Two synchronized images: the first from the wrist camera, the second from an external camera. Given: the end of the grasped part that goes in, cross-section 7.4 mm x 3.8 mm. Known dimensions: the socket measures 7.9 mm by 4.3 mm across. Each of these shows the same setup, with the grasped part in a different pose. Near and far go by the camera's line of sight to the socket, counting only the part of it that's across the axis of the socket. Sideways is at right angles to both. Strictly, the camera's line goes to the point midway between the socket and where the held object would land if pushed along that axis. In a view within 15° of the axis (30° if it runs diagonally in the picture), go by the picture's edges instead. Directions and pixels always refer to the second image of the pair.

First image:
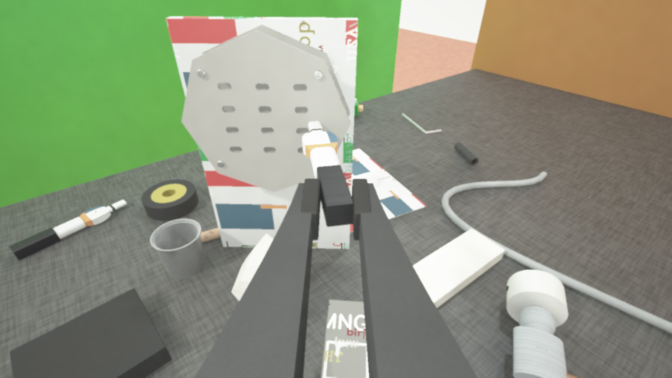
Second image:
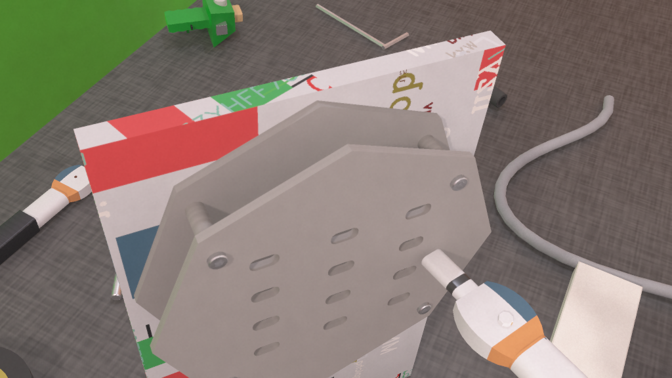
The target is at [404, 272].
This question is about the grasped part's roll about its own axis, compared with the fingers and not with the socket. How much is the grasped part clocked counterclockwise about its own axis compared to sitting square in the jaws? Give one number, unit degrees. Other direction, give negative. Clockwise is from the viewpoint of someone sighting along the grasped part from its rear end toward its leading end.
0.0
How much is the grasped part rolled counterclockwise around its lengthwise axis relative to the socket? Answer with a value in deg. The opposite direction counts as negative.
+0.3
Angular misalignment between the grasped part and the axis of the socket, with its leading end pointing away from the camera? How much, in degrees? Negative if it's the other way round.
-4.7
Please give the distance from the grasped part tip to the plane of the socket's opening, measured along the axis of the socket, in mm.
1

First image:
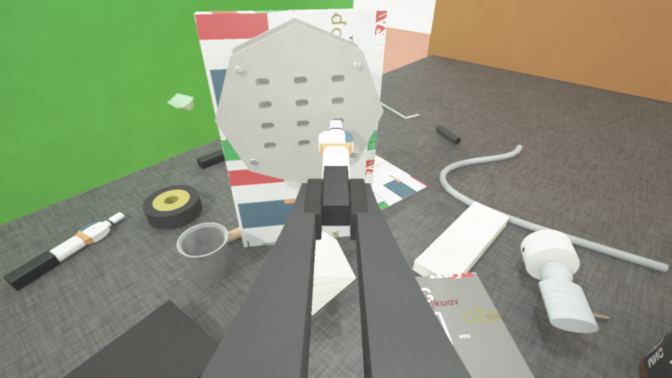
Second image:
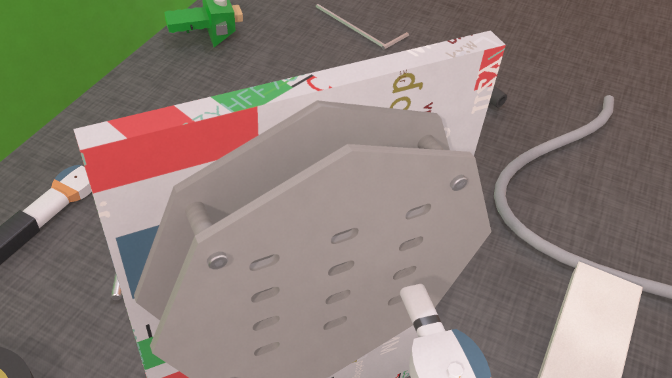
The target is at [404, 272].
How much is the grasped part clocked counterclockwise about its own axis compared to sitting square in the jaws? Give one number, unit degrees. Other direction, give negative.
0.0
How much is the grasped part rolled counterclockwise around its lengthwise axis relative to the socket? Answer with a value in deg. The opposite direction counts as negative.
+0.2
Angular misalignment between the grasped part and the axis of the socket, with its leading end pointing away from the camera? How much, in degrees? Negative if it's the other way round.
+5.0
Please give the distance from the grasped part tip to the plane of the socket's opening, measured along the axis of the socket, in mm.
7

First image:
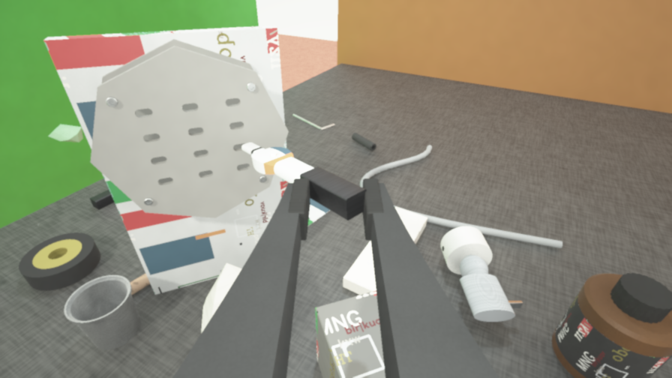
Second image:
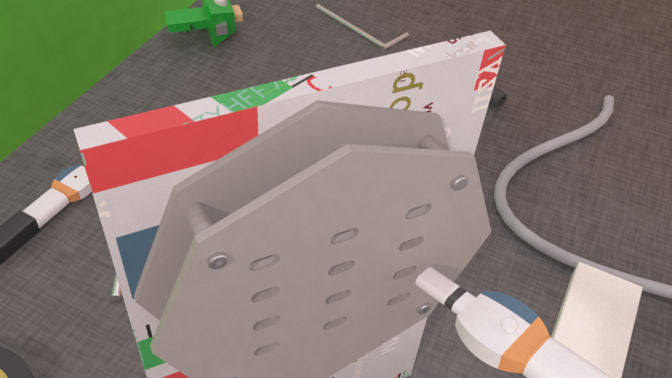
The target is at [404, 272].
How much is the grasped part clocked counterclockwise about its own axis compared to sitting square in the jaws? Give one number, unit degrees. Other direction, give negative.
+3.8
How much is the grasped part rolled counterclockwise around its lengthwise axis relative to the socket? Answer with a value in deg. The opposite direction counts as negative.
+0.8
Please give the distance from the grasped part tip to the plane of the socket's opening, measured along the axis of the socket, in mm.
4

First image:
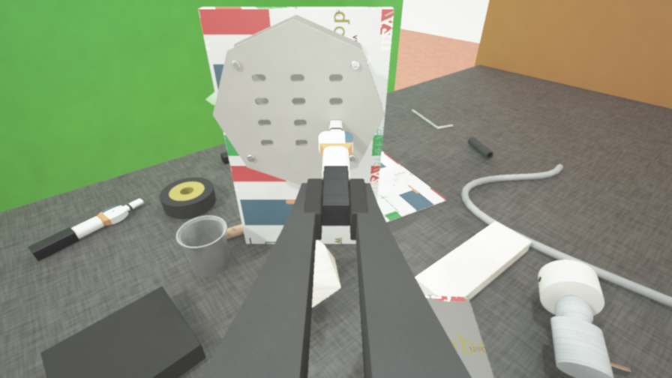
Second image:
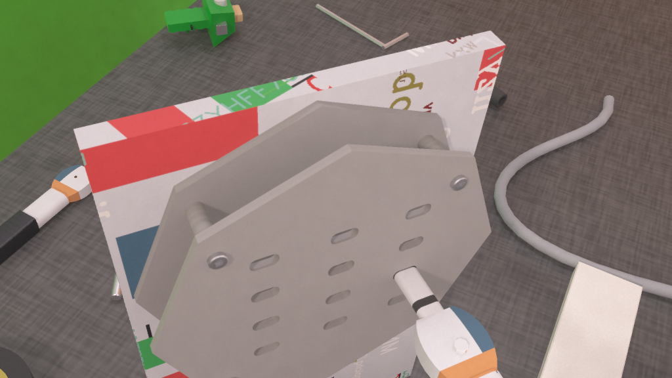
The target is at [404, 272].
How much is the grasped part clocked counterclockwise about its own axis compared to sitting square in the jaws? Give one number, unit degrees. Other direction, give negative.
0.0
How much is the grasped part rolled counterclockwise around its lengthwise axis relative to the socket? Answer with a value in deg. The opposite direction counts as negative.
0.0
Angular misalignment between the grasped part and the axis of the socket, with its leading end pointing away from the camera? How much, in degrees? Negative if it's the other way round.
0.0
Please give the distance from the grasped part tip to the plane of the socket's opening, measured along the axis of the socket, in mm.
0

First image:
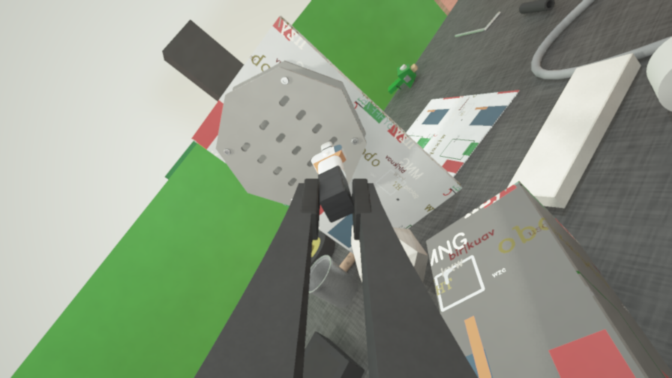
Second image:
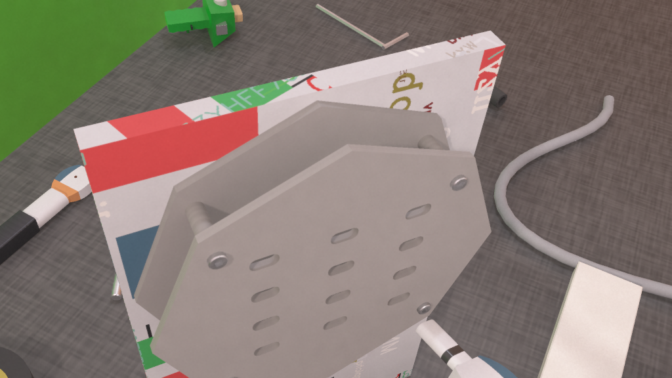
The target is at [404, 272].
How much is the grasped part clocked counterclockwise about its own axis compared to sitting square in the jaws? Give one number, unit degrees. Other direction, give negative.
+25.4
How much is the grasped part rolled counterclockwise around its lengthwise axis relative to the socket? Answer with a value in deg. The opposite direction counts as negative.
-22.8
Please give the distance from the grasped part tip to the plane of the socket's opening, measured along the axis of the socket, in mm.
13
